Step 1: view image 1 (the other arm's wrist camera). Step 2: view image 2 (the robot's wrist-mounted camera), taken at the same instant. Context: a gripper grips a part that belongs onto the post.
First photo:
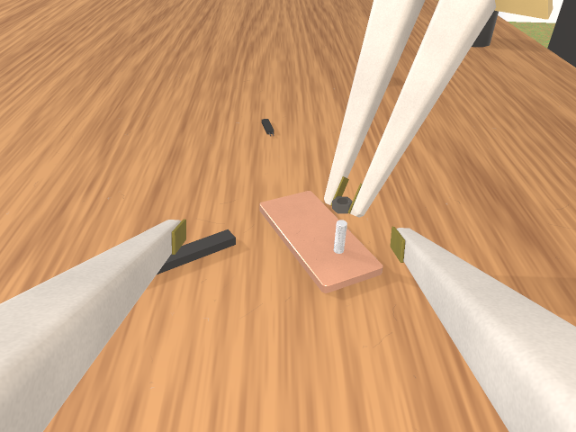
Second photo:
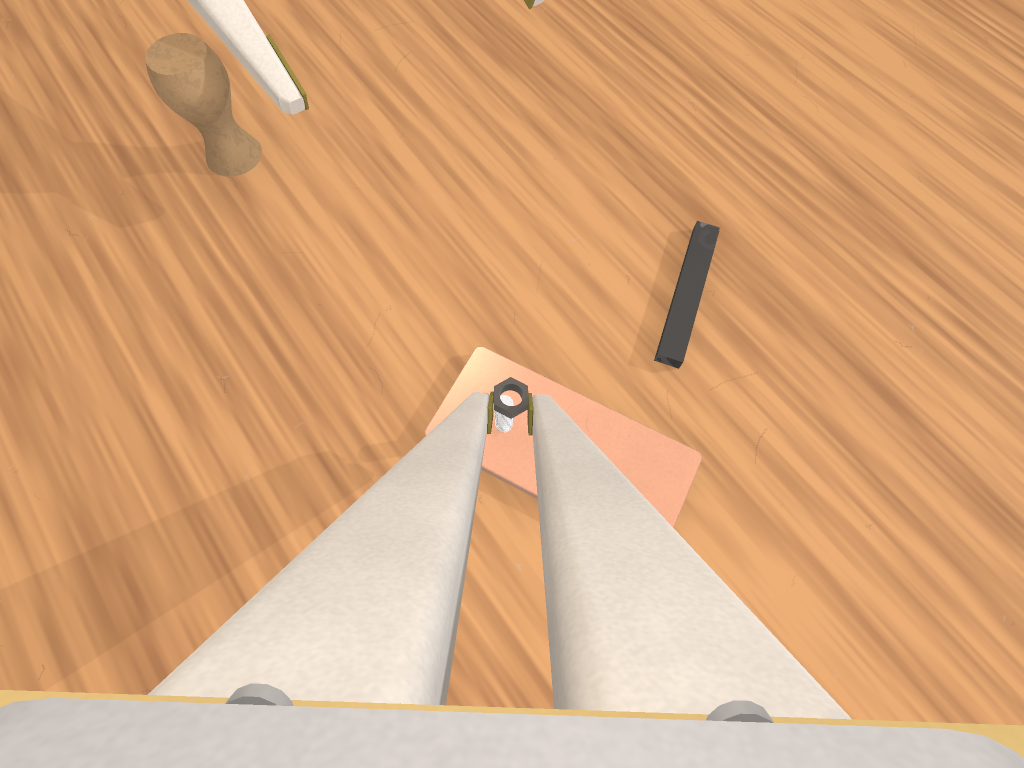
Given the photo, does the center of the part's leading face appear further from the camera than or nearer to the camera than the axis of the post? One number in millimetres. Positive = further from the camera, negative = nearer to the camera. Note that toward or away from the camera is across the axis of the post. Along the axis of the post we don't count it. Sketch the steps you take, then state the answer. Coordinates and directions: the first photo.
The first photo: bottom at [342, 209], post at [341, 222]
The second photo: bottom at [510, 401], post at [504, 403]
Let g be the gap along the axis, d the offset away from the first photo's camera, and s the offset to the right in the first photo
s ≈ -0.8 mm
In the first photo it looks 7.4 mm out along the axis: 0.81 g + 0.58 d = 7.4
In the second photo it looks 0.7 mm out along the axis: 0.35 g - 0.84 d - 0.42 s = 0.7
Solving: g = 7.3 mm, d = 2.6 mm
So: 2.6
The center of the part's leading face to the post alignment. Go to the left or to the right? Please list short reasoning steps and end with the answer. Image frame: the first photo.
Bottom at [342, 209], post at [341, 222]
Gap along the axis ≈ 7.2 mm
Pushed straight on, it lands at [340, 219]
Its miss has a component of 1.4 px to the left
Scale that way ≈ 1.84 px/mm
Offset = 1.4 / 1.84 = 0.8 mm
So: Right
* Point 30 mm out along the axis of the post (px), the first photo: [347, 175]
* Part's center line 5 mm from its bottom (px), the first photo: [342, 201]
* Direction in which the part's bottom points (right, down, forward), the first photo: [0.01, 0.83, 0.55]
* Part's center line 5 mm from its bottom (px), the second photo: [511, 395]
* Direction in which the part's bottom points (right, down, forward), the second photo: [-0.07, 0.38, 0.92]
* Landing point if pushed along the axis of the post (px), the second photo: [510, 409]
